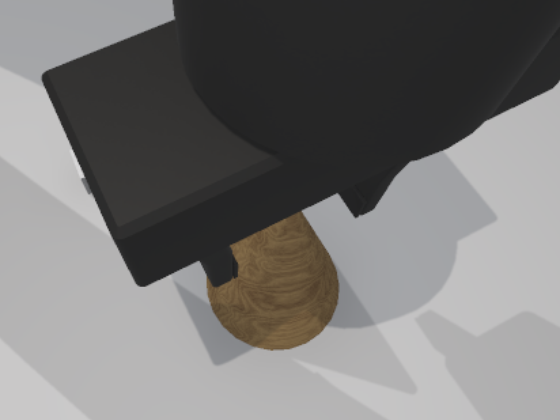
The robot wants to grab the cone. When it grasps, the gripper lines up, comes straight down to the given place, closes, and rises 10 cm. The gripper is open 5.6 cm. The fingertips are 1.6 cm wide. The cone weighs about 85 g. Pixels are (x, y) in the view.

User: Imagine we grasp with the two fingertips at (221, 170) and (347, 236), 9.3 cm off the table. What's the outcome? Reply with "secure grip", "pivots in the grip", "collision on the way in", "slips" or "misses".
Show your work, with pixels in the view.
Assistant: Way in: clear.
The fingers overlap it by 0.6 cm from their tips.
Width at the pads: 0.9 cm
Once gripped, the pads press on it about 20° from head-on.
Weight: about 85 g
Center of mass: (276, 266), 0.0 cm horizontally from the middle of where it's gripped
The pads can hold that.
Answer: secure grip
